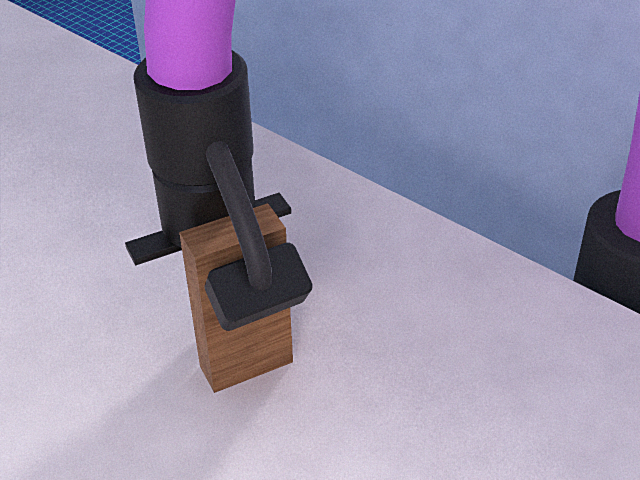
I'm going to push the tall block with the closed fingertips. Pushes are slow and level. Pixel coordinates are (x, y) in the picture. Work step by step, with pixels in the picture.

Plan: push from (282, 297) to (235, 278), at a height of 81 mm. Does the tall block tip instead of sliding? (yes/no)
Center of mass: (240, 301)
The push is 81 mm up, and the edge of the base is 15 mm past the center of mass.
Tipping takes table friction over about 0.2, and most tables have more.
Answer: yes
